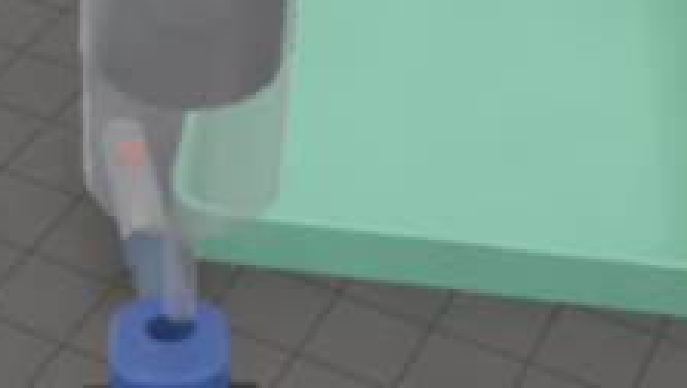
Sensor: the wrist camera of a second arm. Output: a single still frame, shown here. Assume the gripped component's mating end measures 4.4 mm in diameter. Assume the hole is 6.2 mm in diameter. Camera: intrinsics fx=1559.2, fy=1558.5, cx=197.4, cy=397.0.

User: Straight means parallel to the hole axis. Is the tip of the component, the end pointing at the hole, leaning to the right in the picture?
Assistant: No

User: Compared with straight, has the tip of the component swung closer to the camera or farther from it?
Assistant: farther

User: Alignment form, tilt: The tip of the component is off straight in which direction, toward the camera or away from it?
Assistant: The tip is off straight by 13.2° away from the camera.

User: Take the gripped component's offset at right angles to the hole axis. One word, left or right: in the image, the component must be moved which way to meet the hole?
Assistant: left

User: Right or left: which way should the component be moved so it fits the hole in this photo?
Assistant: left

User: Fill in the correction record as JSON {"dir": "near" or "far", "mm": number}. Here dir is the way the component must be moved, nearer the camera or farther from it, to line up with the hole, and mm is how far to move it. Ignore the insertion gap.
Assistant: {"dir": "near", "mm": 2.8}

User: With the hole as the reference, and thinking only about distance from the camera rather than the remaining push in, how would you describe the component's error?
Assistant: Further from the camera than the target

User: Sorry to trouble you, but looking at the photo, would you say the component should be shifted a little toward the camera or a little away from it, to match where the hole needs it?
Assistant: toward
